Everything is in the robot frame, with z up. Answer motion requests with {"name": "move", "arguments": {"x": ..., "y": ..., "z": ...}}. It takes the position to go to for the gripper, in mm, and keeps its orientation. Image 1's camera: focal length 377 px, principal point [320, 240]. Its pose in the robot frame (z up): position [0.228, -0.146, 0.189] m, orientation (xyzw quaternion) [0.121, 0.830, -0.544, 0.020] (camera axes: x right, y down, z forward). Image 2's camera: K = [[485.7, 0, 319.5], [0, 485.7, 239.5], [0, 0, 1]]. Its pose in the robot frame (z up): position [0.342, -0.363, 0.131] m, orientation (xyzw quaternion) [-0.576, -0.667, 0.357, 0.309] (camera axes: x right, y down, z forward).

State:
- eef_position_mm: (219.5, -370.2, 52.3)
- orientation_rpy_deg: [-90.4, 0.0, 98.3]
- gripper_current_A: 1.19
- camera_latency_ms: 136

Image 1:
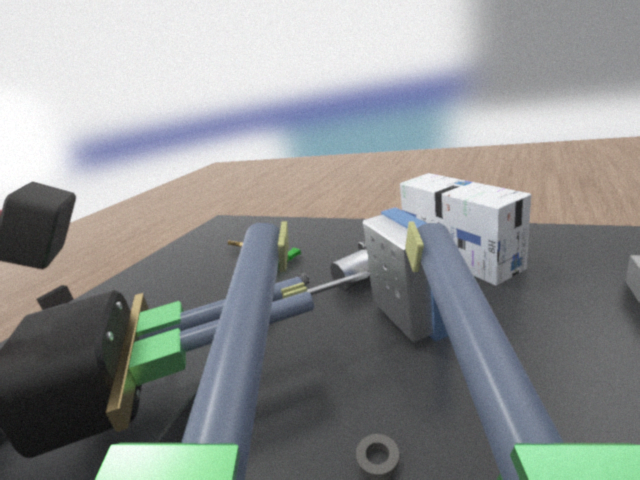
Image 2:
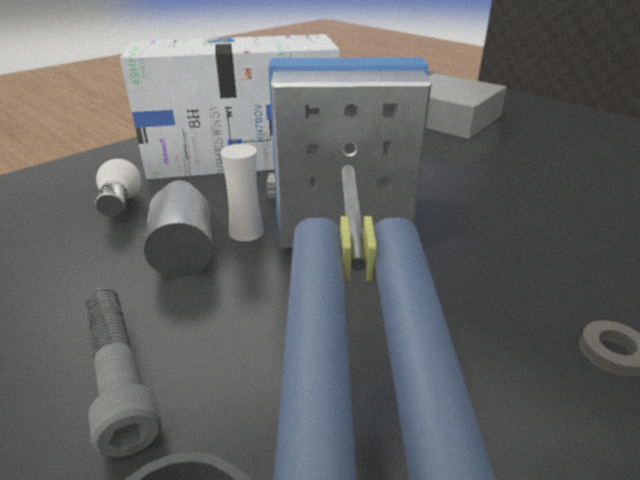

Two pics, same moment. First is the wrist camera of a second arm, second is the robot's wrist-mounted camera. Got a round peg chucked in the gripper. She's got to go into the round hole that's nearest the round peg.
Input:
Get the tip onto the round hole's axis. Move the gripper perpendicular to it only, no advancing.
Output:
{"name": "move", "arguments": {"x": 219.2, "y": -368.6, "z": 54.9}}
